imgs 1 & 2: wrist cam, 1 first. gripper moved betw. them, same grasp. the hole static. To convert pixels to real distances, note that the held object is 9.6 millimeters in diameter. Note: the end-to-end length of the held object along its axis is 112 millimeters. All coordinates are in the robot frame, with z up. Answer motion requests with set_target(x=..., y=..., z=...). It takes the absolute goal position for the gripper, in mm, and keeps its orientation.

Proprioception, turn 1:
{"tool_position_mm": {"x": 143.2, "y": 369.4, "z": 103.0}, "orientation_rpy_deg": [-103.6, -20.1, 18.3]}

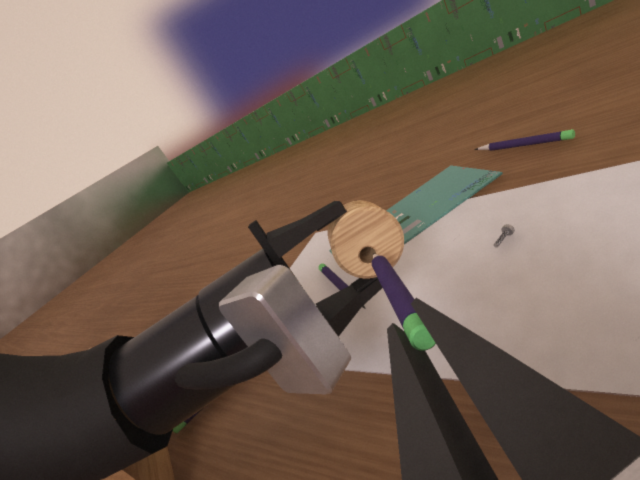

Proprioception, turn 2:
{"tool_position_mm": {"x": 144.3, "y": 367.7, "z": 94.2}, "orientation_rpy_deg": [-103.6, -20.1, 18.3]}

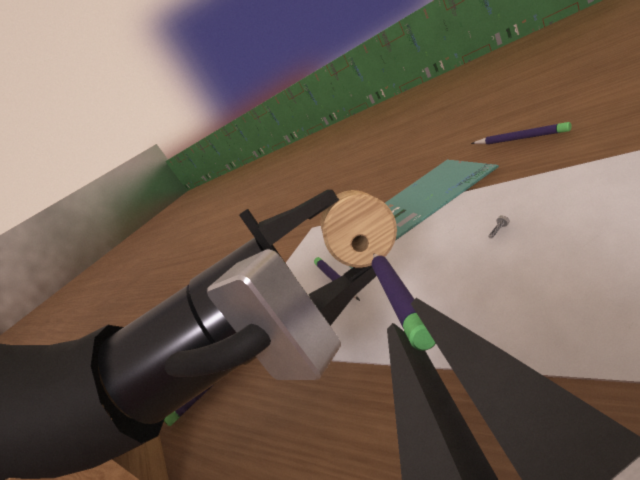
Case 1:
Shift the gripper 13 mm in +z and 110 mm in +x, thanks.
set_target(x=254.3, y=367.7, z=107.2)
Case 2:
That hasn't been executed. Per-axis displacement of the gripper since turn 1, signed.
{"x": 1.1, "y": -1.7, "z": -8.8}
